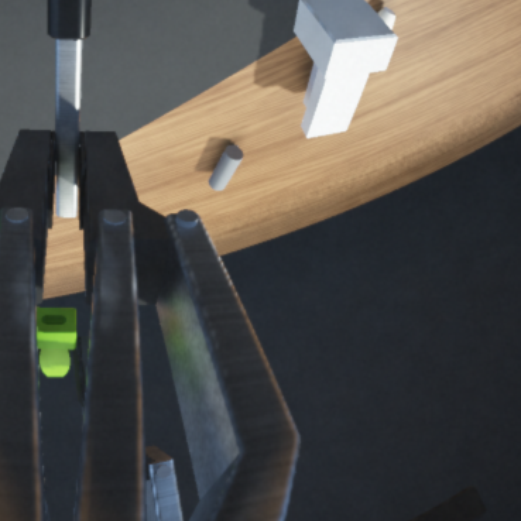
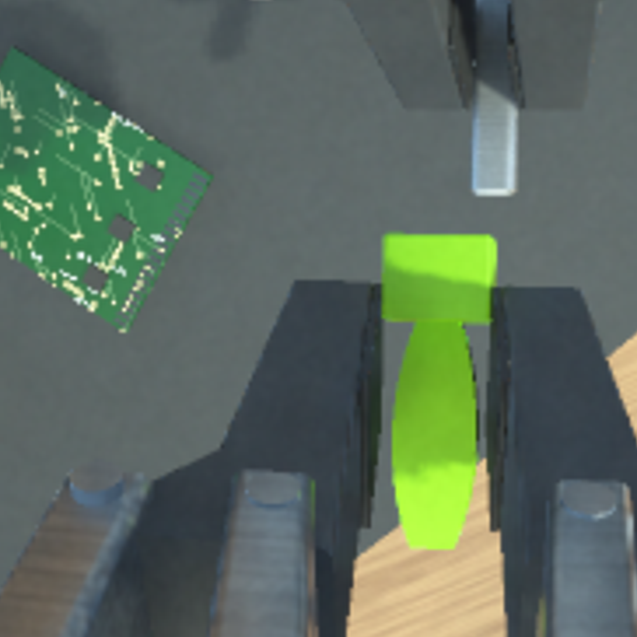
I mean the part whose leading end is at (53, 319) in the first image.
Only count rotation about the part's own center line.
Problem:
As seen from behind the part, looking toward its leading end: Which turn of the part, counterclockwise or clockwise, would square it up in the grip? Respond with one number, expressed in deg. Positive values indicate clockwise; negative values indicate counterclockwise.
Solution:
7

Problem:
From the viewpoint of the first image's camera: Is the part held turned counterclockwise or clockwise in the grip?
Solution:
Clockwise
